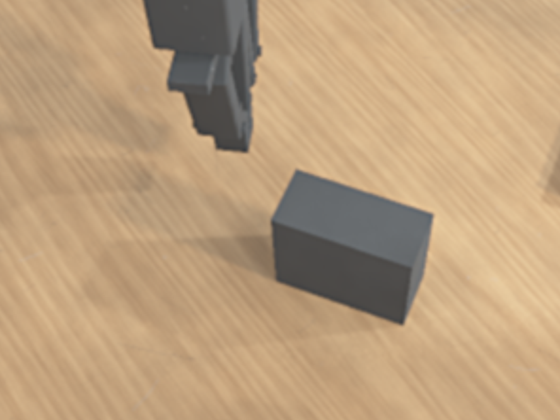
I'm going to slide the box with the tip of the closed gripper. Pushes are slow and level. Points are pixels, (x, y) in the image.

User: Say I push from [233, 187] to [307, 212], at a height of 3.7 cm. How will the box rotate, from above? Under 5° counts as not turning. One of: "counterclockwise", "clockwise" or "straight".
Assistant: straight
